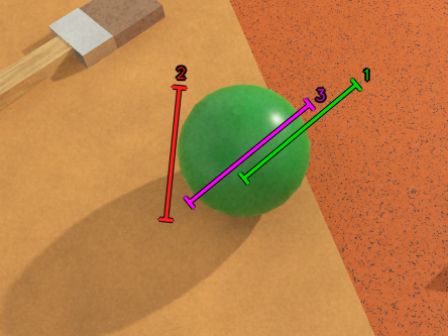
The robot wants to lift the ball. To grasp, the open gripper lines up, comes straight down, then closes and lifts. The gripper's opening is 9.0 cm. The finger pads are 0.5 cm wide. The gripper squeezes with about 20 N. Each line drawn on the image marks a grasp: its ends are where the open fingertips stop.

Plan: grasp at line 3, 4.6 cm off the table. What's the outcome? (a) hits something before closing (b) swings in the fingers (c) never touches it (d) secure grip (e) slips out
d
